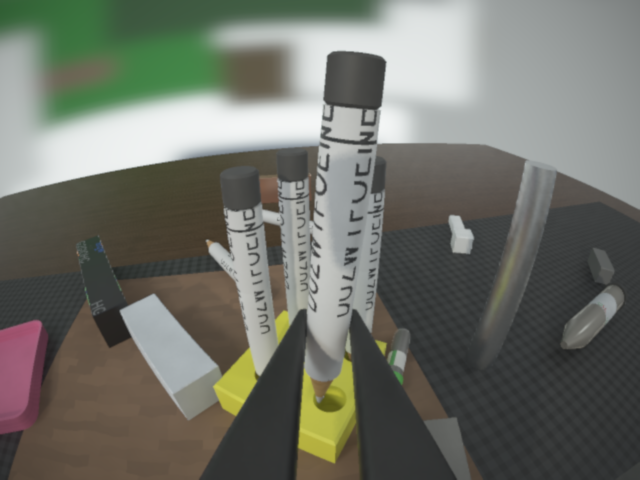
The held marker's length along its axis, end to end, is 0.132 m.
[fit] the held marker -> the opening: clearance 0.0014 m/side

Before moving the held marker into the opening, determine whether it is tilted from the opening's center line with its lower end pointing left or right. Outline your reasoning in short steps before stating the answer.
Lower end at (318, 401)
50 mm back along its center line: (328, 322)
If it were straight, that would be at (316, 322)
The difference has a component of 12.3 px right
At about 2.94 px/mm, that's 12.3 / 2.94 = 4.2 mm
Its rear end leans asin(4.2 / 50) = 5° that way, so its lower end points left
=> left
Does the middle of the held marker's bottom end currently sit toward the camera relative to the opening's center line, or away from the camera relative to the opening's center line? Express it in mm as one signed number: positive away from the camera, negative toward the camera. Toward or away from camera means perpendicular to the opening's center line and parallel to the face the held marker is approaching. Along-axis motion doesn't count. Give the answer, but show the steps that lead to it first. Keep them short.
Lower end at (318, 401), opening at (329, 398)
Gap along the axis ≈ 17.1 mm
Pushed straight in, it lands at (319, 418)
Its miss has a component of 20.2 px toward the camera
Scale that way ≈ 1.63 px/mm
Offset = 20.2 / 1.63 = 12.4 mm
=> -12.4
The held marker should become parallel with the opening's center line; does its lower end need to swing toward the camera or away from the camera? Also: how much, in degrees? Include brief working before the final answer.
If it were straight, the held marker would be seen about 33° from end-on
It's seen about 32° from end-on
Its rear end leans 33 - 32 = 1° toward the camera, so its lower end points away from the camera
=> toward, 1 degree
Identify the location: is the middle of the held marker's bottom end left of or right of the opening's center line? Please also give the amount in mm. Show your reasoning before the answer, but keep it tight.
Lower end at (318, 401), opening at (329, 398)
Gap along the axis ≈ 17.1 mm
Pushed straight in, it lands at (319, 418)
Its miss has a component of 10.4 px left
Scale that way ≈ 2.01 px/mm
Offset = 10.4 / 2.01 = 5.2 mm
=> left, 5.2 mm
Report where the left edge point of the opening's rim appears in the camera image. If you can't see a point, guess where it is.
(312, 398)
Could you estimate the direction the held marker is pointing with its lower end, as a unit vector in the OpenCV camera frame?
[-0.08, 0.89, 0.45]
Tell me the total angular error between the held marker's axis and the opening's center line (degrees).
5 degrees
